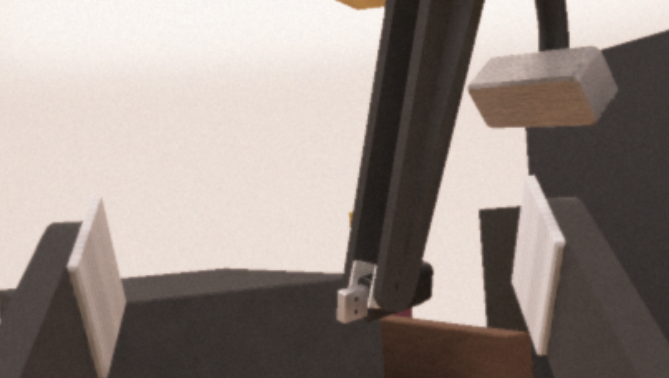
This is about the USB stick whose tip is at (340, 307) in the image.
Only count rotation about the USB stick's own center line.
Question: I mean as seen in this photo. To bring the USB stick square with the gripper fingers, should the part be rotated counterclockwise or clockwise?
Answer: counterclockwise
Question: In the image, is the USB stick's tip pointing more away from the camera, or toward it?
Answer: toward
